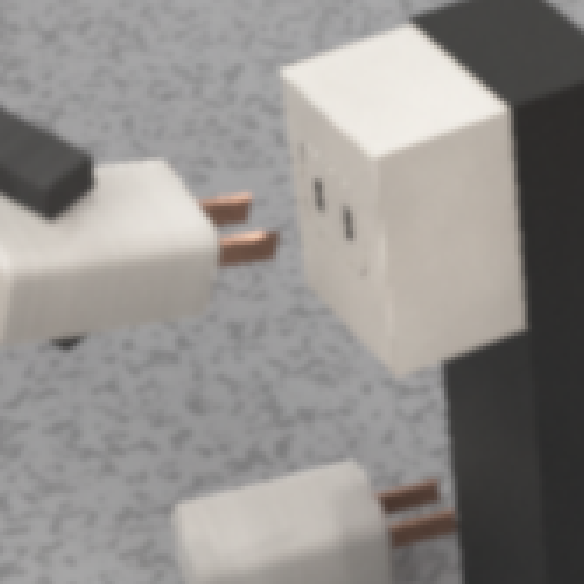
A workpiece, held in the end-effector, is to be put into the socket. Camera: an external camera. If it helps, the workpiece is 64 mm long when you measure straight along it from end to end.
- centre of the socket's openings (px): [333, 209]
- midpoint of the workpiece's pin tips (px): [263, 226]
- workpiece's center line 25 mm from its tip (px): [151, 242]
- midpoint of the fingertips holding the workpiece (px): [80, 255]
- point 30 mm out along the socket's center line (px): [198, 258]
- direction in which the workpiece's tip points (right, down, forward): [0.81, -0.15, 0.57]
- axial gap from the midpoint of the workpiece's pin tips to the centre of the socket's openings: 10.1 mm
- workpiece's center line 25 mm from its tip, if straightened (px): [151, 267]
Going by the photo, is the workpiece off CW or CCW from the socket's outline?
It's off 9° CW.
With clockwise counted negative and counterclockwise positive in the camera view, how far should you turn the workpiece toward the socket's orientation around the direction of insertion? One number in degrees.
+9°
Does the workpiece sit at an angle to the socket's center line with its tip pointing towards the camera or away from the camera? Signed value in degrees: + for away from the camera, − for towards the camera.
9
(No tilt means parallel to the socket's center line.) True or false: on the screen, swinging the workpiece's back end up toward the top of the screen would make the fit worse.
True
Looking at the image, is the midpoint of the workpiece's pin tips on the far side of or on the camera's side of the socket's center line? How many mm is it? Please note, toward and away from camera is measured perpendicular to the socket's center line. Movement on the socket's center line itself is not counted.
15.0 mm to the far side
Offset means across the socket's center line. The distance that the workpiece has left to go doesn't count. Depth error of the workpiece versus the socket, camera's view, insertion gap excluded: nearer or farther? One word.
farther
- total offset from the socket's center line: 15.1 mm
